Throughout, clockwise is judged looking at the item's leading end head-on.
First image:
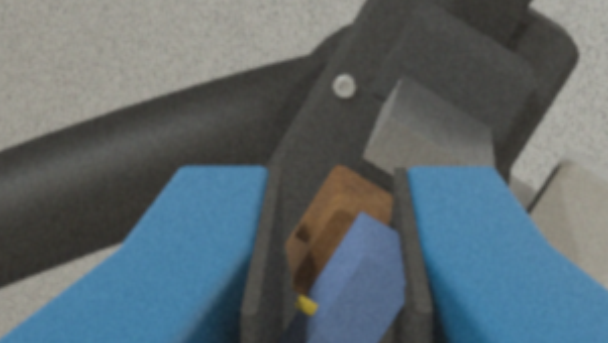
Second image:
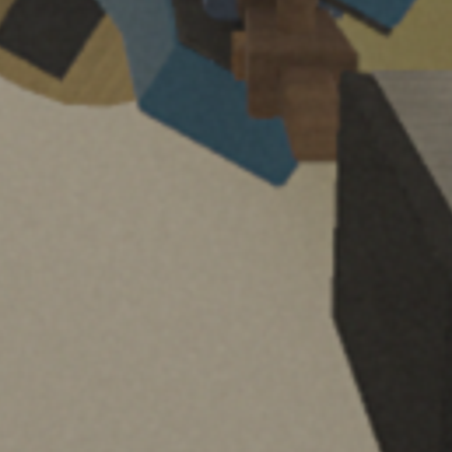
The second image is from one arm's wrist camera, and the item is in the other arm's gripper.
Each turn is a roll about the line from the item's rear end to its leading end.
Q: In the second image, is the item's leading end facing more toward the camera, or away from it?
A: toward
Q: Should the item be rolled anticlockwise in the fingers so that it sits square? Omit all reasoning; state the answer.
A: no
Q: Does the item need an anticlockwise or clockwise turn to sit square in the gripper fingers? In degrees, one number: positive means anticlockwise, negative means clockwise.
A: -31.6
